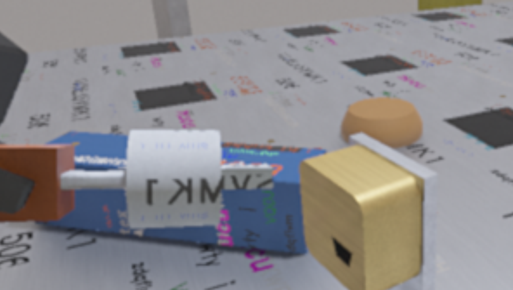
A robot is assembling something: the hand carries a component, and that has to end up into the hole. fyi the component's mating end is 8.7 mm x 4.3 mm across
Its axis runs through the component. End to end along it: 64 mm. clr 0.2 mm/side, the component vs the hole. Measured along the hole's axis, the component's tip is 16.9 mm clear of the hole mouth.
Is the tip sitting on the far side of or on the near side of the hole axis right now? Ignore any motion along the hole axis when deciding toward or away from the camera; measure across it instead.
near side
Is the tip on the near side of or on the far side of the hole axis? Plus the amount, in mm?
near side, 15.7 mm
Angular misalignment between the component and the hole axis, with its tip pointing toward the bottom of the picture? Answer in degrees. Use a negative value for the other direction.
16
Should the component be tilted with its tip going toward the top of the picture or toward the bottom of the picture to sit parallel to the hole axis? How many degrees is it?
up, 16°
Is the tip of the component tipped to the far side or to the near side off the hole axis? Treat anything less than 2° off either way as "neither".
near side
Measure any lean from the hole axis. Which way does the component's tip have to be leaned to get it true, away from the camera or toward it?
Away
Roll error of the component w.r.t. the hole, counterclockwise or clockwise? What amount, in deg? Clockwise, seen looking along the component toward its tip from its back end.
counterclockwise, 19°
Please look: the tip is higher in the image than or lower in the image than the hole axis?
higher
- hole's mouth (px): [342, 253]
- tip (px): [270, 176]
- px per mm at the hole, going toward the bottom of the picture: 4.1
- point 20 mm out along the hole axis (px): [266, 283]
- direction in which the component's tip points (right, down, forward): [0.94, 0.00, 0.33]
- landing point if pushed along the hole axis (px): [340, 156]
